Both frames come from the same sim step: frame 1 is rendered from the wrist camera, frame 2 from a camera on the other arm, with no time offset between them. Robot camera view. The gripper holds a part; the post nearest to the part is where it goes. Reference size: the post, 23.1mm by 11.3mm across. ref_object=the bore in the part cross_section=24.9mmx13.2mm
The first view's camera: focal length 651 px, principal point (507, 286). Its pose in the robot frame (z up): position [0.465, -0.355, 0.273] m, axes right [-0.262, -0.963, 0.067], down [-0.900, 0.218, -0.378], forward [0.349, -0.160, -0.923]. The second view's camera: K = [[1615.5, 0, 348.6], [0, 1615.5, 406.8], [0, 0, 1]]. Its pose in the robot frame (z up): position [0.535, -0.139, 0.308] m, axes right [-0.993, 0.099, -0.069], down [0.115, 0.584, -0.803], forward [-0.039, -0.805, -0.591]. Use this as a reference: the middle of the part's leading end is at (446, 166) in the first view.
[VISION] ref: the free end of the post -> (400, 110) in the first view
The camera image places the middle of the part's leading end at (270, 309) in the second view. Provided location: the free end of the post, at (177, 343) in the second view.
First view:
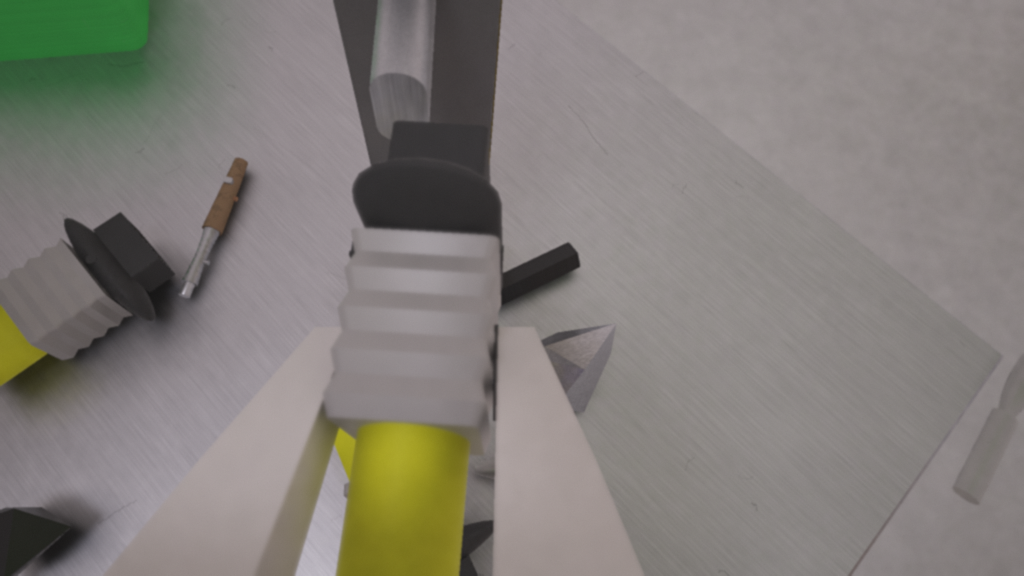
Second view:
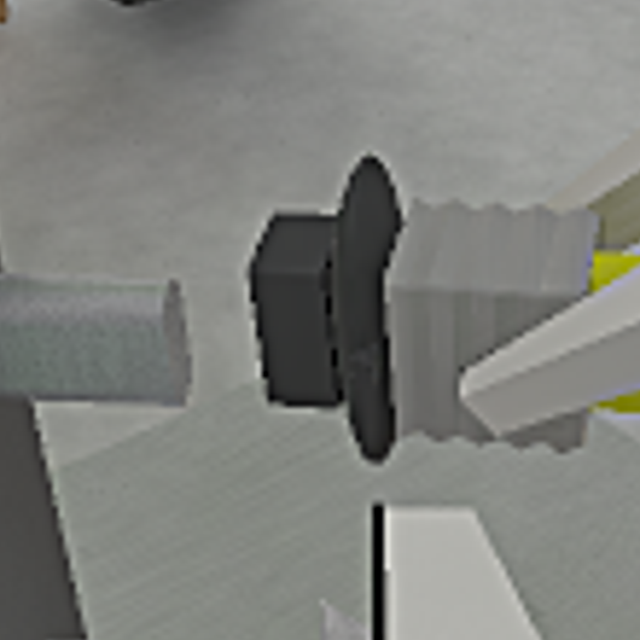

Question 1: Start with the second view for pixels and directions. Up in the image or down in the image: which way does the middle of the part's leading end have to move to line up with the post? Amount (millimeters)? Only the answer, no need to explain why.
6.4 mm down

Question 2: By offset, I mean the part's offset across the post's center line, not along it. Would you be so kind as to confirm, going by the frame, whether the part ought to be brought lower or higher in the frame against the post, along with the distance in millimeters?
Lower, 6.4 mm

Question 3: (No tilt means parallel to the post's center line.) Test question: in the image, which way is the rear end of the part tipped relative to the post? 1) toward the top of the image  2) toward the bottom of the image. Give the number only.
2

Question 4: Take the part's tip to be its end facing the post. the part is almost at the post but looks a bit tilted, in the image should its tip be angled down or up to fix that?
its tip should be angled down.

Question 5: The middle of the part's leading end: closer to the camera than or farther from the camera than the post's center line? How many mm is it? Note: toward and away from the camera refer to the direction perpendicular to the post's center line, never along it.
7.9 mm farther

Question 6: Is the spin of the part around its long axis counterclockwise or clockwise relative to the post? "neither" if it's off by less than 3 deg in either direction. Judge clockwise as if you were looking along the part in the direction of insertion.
counterclockwise

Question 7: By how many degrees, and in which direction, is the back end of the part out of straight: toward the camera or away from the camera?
3°, toward the camera

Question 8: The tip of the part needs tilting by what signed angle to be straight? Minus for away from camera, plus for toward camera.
+3°
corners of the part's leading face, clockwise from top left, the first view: (392, 119), (488, 124), (491, 204), (413, 200)
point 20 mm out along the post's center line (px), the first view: (394, 193)
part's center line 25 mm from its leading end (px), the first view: (433, 280)
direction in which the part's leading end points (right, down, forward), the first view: [0.06, -0.92, 0.38]
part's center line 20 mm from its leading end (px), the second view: (385, 317)
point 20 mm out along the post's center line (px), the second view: (295, 348)
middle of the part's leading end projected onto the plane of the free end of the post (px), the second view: (191, 306)
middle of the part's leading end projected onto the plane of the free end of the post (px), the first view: (449, 109)

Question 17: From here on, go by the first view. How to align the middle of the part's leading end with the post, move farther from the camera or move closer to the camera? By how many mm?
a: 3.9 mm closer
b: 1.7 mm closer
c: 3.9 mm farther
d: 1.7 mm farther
d

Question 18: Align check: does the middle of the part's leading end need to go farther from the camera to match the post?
yes

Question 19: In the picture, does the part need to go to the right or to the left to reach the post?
It needs to go to the left.
